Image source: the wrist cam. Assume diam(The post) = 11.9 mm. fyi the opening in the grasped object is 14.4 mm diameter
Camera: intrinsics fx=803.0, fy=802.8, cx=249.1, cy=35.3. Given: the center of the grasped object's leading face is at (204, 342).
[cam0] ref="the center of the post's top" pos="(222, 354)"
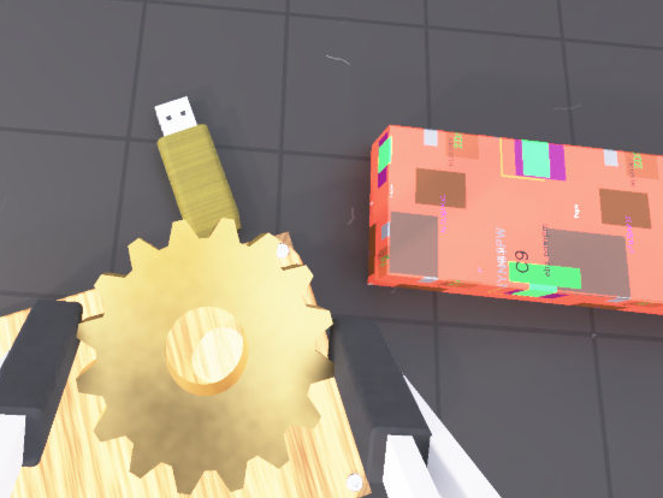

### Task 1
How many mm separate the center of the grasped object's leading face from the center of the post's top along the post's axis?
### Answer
Unclear from nearly end-on: about 30 to 51 mm. A look from the side would help.
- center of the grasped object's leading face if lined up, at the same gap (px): (234, 348)
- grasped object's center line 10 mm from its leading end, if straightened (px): (206, 340)
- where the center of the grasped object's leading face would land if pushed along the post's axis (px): (198, 349)
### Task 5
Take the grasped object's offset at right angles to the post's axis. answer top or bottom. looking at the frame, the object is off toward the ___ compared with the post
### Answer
top
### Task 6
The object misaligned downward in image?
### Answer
No
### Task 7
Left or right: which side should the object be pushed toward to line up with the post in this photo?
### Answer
right
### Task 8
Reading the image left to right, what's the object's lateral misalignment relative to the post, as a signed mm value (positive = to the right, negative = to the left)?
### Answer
-5.6 mm
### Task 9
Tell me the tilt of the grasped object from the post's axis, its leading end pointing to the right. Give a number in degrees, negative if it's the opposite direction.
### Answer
0
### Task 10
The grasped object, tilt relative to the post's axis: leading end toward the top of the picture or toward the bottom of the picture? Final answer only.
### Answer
up
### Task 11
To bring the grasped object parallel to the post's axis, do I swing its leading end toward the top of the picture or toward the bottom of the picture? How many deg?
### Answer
down, 9°
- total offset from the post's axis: 5.7 mm
